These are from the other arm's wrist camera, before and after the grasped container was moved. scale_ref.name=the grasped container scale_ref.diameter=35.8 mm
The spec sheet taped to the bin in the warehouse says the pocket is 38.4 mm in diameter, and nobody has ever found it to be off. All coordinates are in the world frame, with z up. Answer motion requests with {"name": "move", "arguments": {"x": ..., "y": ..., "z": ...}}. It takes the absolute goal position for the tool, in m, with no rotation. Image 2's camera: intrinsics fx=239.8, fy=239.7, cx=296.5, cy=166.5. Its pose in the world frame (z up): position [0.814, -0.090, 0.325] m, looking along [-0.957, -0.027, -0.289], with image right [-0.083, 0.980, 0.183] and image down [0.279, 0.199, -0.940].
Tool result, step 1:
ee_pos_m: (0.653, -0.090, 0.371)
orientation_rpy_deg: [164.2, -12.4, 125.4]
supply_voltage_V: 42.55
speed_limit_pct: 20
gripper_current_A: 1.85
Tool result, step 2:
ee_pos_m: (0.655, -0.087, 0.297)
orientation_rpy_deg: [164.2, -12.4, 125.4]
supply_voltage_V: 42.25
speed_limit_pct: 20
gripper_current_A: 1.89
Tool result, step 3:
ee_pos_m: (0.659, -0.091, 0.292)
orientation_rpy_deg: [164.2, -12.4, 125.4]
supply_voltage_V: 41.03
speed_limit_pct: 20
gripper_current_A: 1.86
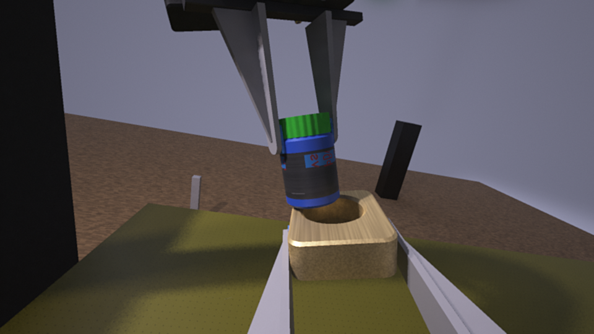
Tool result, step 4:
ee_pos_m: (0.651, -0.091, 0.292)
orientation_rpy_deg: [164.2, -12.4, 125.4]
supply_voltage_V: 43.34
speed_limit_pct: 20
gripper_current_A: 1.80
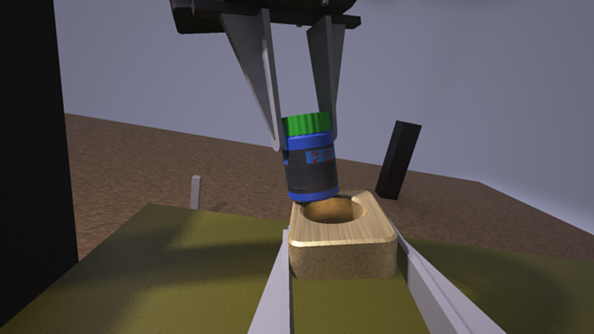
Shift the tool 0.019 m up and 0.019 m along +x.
{"name": "move", "arguments": {"x": 0.670, "y": -0.091, "z": 0.311}}
